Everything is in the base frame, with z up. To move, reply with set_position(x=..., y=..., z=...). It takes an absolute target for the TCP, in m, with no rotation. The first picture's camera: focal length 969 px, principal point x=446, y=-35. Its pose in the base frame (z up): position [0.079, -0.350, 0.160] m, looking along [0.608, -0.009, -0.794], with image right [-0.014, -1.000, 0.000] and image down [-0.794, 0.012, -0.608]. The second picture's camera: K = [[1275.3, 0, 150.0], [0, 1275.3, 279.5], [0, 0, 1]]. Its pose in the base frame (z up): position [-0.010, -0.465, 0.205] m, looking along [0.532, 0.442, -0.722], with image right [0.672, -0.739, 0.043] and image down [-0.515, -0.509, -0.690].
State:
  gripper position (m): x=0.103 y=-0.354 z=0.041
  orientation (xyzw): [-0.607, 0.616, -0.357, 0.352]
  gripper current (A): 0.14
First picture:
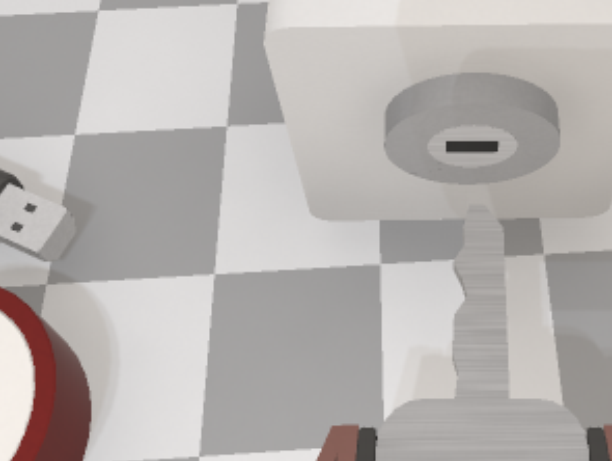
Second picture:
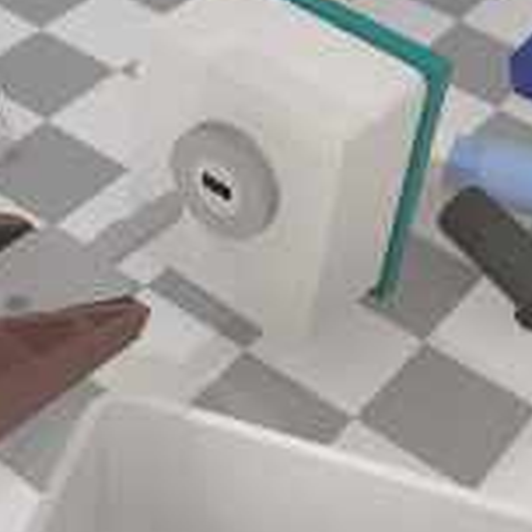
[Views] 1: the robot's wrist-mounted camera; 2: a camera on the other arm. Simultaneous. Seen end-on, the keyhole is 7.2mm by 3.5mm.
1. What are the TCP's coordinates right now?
x=0.103 y=-0.354 z=0.041
